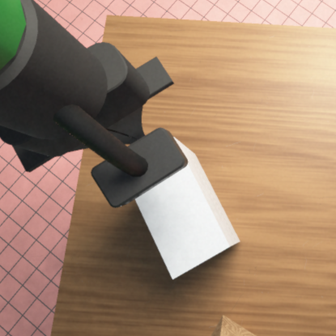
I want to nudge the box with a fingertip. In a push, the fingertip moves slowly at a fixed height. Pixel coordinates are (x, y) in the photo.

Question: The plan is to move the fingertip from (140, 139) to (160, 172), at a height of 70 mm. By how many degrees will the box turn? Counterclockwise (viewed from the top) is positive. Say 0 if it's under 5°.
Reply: 0
